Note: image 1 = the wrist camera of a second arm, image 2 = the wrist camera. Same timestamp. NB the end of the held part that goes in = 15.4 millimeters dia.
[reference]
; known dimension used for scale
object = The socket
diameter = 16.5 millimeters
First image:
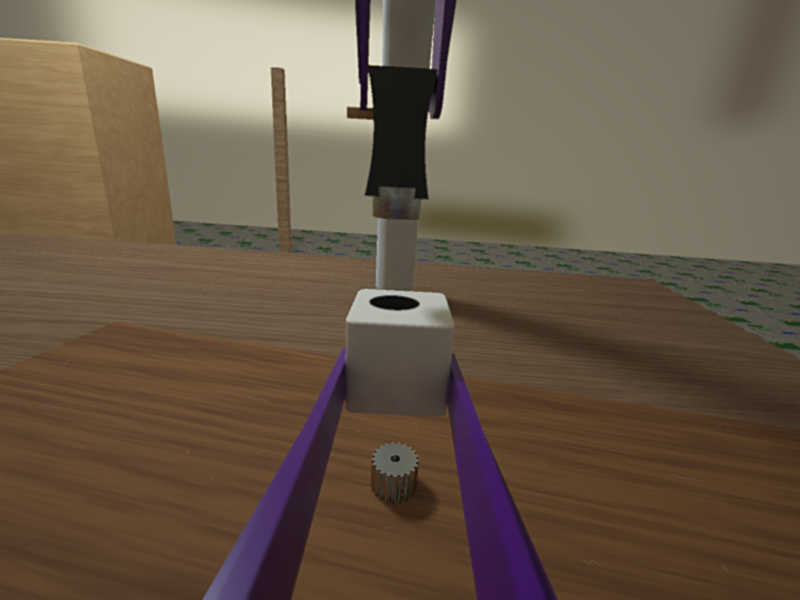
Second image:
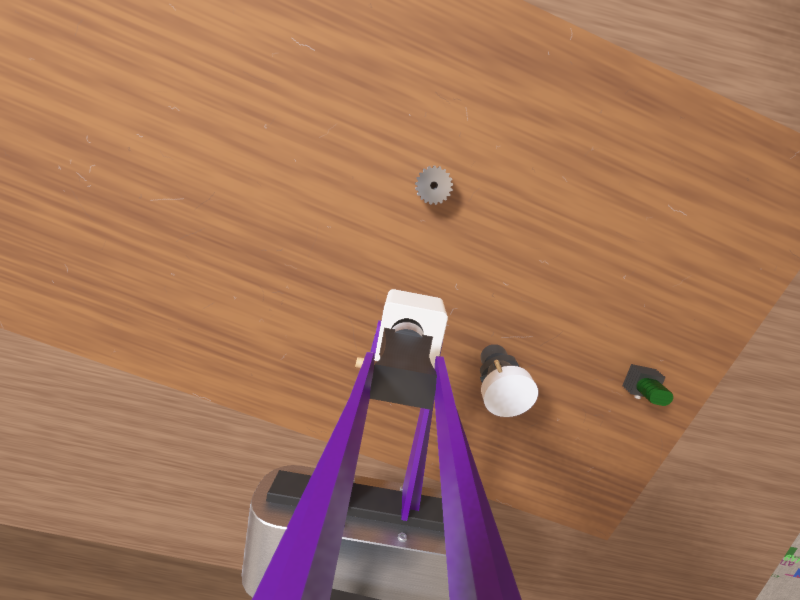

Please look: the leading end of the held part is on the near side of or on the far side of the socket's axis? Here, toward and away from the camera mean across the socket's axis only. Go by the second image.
Near side

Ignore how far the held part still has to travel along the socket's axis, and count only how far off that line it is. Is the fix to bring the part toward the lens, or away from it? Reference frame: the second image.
Away from the lens, 7 mm.

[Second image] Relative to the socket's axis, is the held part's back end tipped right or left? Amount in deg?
0 degrees

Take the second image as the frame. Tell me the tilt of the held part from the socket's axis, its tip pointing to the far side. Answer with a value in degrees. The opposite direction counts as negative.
0
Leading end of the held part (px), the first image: (396,217)
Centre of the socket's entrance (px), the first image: (394,302)
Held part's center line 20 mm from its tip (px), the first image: (399,151)
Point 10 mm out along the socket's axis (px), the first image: (396,272)
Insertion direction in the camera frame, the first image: [-0.06, 0.96, 0.27]
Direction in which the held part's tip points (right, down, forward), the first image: [-0.06, 0.96, 0.26]
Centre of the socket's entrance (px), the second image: (406,334)
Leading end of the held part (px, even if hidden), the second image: (406,339)
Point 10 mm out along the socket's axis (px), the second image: (406,342)
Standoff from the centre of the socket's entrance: 0.026 m
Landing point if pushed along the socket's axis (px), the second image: (407,320)
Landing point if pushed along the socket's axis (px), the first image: (392,296)
